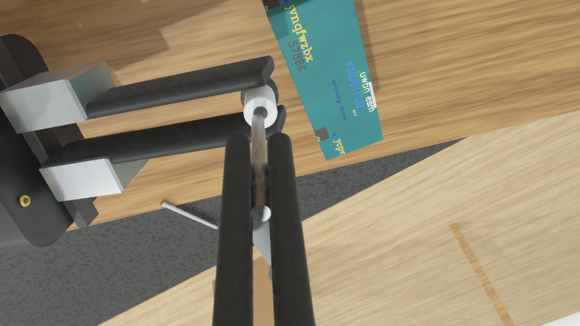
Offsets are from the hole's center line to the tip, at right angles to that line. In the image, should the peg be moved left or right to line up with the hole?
Right
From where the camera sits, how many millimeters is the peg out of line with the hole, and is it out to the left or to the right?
1.0 mm, to the left
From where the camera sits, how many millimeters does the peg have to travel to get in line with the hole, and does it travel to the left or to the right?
1.0 mm, to the right
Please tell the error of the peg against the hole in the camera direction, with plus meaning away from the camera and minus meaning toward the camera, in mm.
+2.3 mm
